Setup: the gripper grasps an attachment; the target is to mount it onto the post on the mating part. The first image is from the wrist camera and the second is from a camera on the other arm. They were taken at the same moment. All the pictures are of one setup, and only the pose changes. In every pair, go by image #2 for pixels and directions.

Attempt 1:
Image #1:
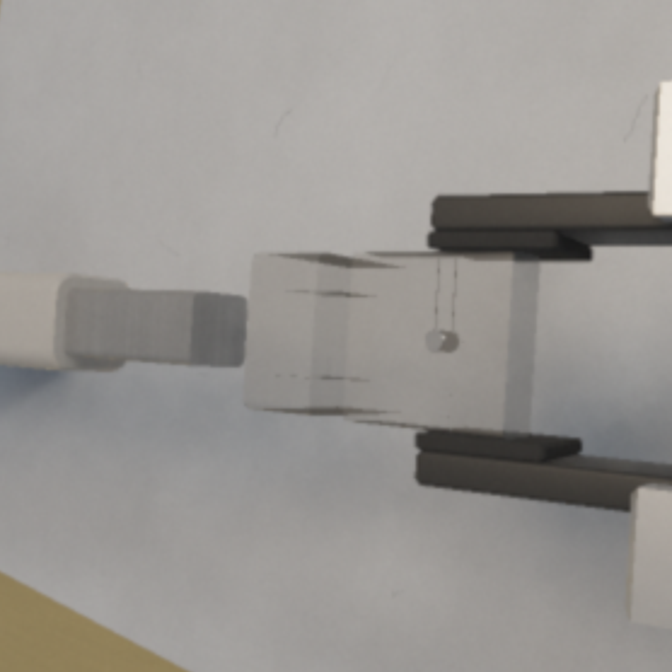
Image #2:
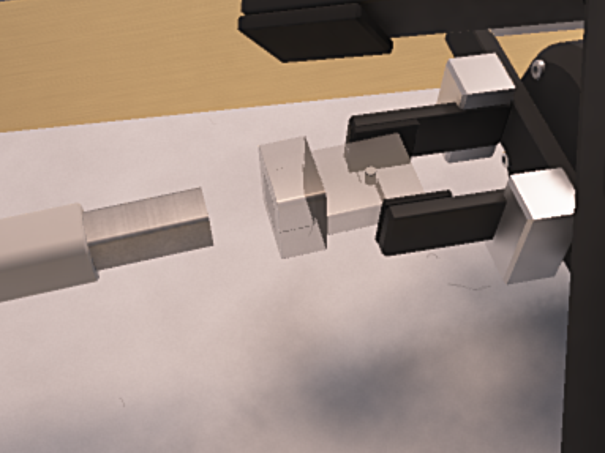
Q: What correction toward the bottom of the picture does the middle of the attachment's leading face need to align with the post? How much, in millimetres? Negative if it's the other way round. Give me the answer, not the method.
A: 0.0
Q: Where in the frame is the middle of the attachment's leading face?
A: (269, 203)
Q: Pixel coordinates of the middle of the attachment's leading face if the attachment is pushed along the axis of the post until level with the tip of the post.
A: (207, 216)

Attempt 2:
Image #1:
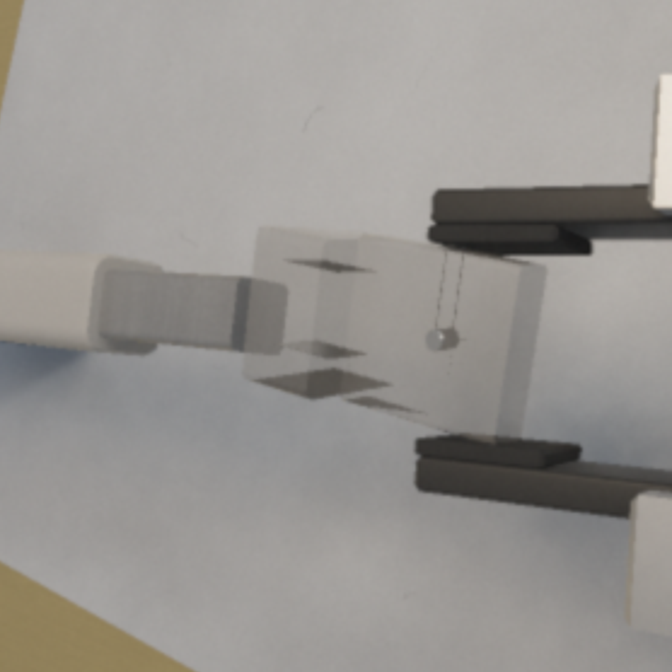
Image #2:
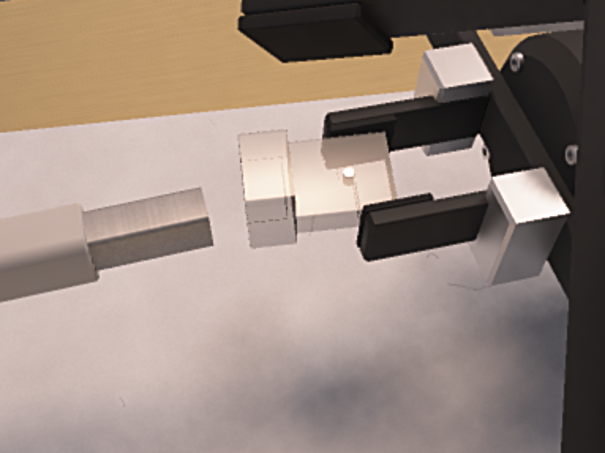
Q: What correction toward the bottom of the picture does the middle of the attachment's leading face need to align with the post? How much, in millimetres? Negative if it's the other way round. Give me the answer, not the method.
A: 4.0
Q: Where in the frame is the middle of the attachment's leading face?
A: (244, 192)
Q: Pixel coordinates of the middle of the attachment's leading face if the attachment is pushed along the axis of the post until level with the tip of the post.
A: (204, 201)

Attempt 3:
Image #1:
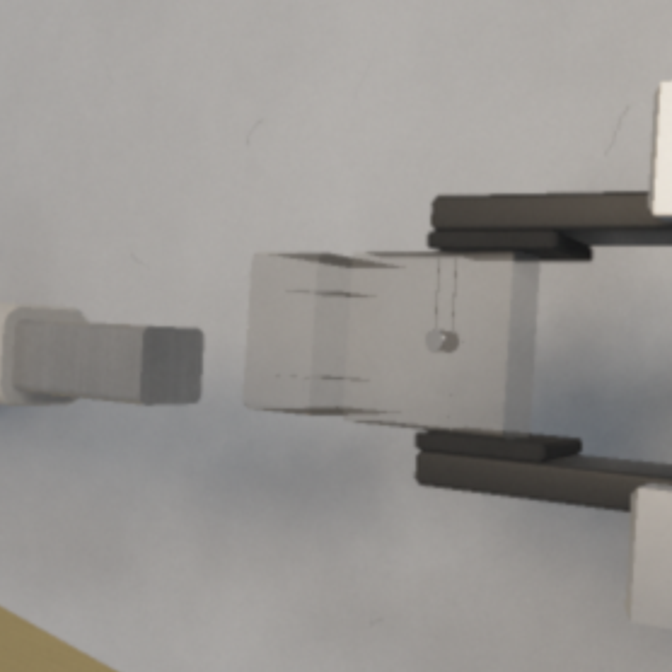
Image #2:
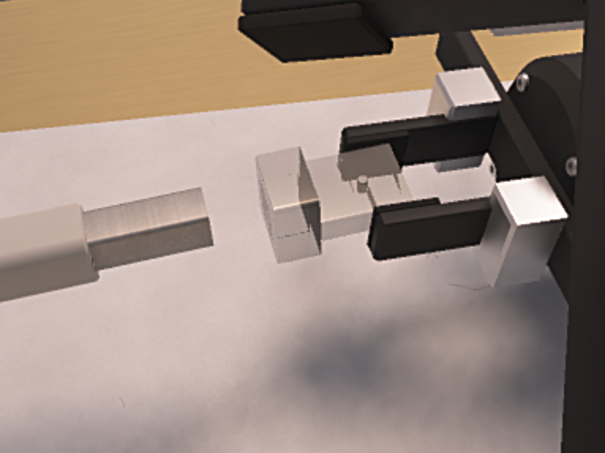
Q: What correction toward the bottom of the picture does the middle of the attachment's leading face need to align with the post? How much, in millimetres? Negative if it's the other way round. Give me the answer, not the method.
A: -1.7
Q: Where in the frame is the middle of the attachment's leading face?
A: (266, 210)
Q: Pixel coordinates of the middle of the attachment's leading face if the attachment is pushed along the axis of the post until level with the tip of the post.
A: (207, 223)
